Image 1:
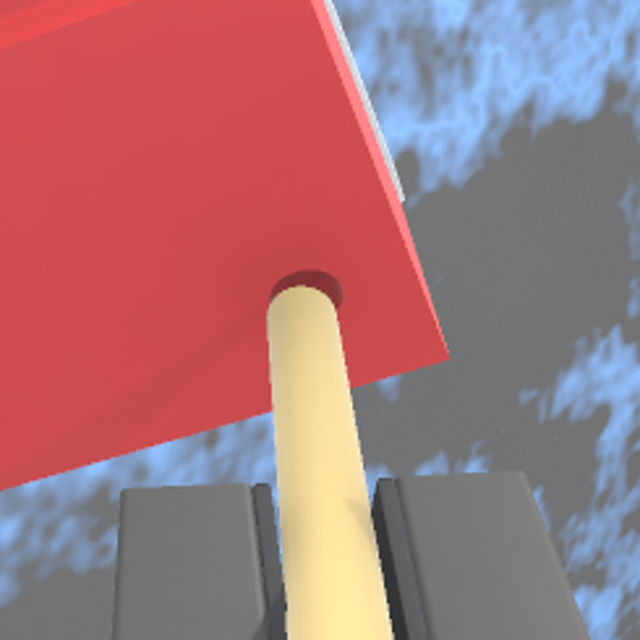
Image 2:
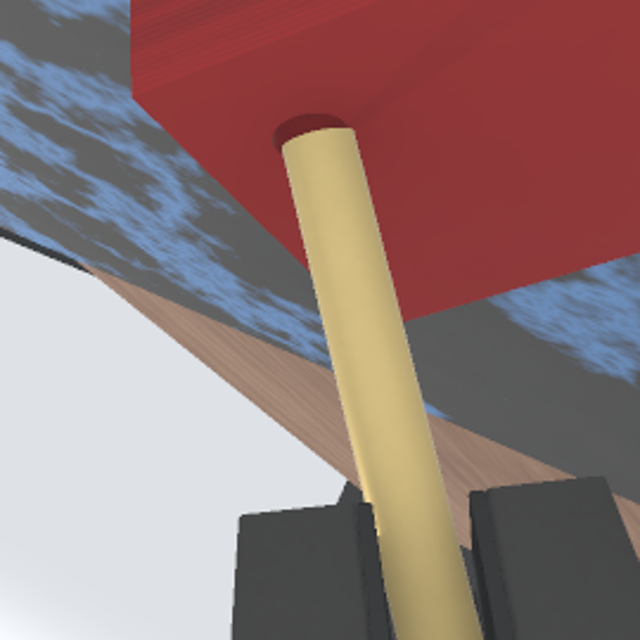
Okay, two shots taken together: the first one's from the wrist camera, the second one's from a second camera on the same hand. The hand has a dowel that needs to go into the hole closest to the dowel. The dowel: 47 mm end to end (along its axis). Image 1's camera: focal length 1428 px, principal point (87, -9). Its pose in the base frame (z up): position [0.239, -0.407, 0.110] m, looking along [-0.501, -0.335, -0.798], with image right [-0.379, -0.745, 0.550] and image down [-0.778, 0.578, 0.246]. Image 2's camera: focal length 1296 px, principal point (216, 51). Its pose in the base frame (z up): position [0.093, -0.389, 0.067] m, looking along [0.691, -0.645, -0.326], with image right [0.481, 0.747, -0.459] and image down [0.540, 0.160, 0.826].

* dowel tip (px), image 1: (301, 318)
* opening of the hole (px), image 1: (306, 297)
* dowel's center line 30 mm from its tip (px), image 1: (330, 556)
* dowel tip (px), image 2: (317, 140)
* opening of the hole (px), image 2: (311, 137)
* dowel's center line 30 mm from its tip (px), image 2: (430, 601)
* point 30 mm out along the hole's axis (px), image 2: (365, 574)
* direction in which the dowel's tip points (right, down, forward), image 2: [-0.21, -0.92, 0.33]
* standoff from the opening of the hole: 1.1 mm
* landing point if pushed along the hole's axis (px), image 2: (316, 127)
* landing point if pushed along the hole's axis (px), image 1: (299, 308)
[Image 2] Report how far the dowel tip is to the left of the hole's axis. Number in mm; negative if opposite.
-0.4
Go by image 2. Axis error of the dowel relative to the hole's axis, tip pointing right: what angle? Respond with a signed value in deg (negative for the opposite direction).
-6.4
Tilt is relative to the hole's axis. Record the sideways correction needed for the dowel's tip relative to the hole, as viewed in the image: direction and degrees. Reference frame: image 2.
Right, 6.4°
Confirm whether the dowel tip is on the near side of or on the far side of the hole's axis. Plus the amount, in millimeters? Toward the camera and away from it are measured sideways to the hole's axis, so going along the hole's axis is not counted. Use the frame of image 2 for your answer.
near side, 1.1 mm
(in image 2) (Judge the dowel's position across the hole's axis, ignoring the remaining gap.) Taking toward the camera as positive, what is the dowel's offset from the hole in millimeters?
1.1 mm
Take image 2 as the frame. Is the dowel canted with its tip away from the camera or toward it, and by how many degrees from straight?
Tip toward the camera, 20.6°
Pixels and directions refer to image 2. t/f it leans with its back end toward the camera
false
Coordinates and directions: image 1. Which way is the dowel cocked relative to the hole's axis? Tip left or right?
right
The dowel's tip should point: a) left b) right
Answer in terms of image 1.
a
